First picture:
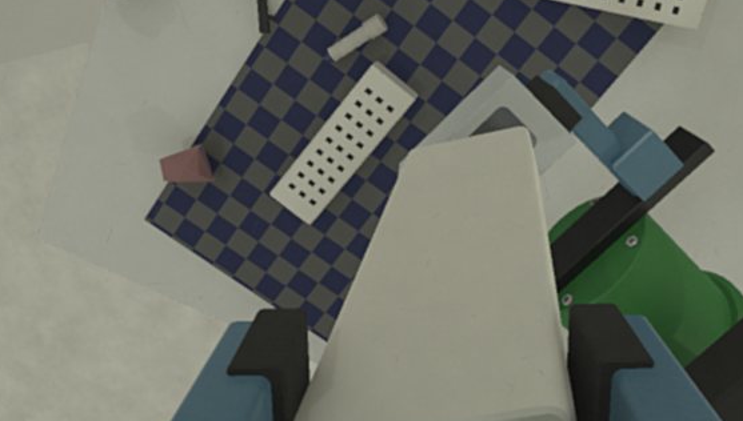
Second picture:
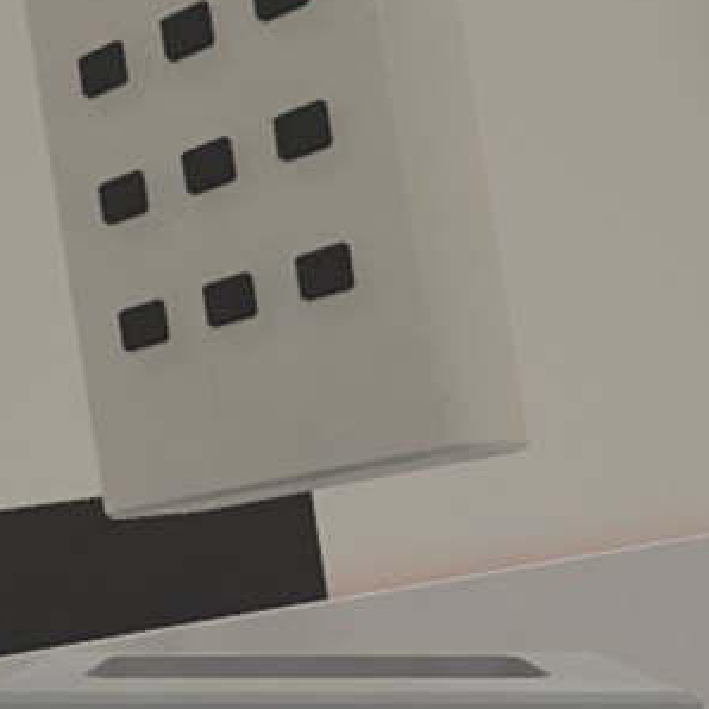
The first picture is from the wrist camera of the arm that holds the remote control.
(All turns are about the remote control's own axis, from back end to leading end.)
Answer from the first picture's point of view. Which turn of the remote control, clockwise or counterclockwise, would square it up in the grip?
clockwise
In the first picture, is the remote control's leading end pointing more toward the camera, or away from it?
away
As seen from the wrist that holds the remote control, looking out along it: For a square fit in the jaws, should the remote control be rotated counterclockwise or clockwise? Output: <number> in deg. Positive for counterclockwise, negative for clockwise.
-14
